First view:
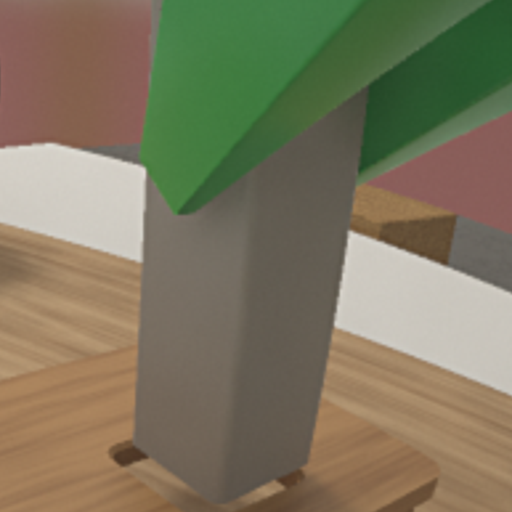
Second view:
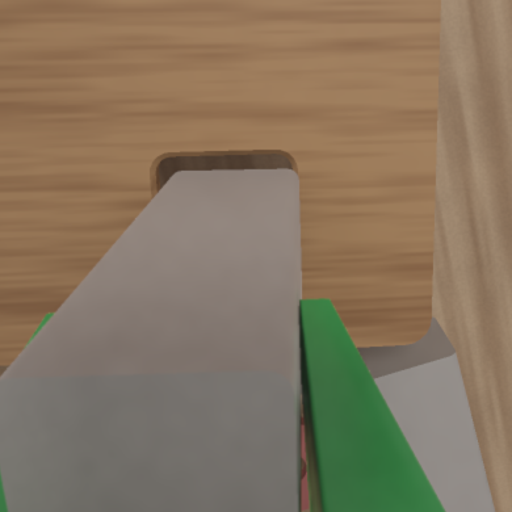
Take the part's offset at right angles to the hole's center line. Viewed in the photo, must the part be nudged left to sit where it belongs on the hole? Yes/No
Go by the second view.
Yes
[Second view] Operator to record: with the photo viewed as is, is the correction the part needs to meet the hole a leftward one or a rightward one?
Leftward
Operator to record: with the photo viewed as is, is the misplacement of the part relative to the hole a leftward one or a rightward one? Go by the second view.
Rightward
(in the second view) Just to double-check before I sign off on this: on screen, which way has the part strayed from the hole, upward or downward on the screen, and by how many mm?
Downward, 1.2 mm
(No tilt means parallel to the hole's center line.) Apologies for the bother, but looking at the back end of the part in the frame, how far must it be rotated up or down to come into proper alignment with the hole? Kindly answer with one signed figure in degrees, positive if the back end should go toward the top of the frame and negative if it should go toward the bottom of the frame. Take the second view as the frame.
+2°
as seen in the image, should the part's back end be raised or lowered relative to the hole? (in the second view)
it should be raised.
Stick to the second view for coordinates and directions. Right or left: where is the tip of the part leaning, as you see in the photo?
right
